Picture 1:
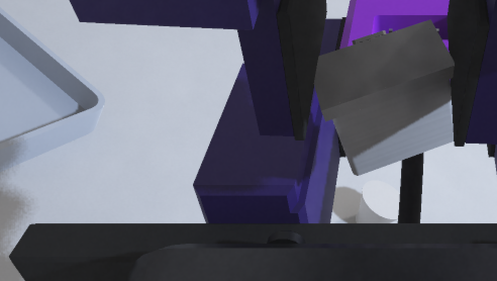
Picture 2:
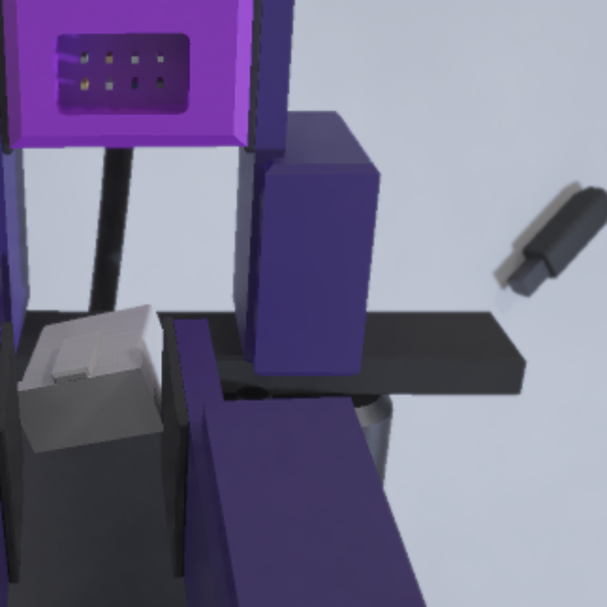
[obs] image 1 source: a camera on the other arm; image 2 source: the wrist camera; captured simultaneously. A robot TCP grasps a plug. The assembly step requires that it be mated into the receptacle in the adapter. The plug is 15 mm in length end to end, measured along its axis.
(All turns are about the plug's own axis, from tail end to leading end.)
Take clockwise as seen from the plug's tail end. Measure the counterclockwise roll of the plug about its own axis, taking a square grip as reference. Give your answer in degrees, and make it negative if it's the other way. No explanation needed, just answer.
+18
